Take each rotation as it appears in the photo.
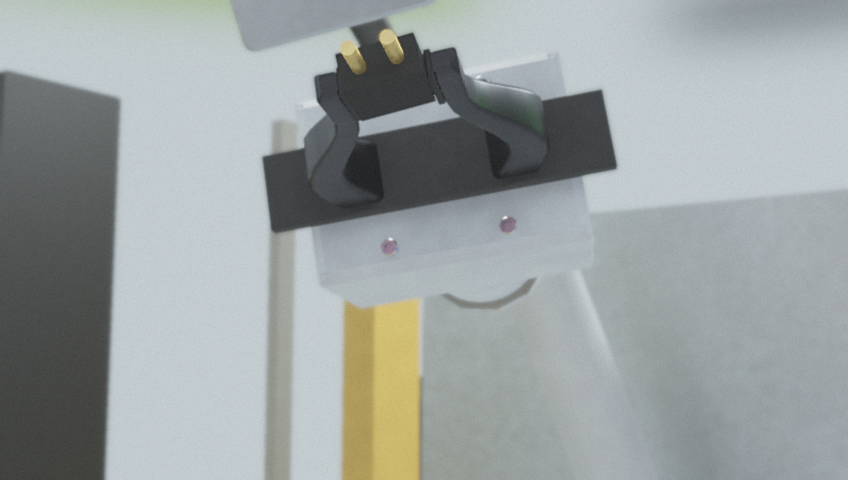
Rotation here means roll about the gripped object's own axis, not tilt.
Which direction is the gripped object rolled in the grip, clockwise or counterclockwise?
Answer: Counterclockwise
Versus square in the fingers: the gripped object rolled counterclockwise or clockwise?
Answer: Counterclockwise
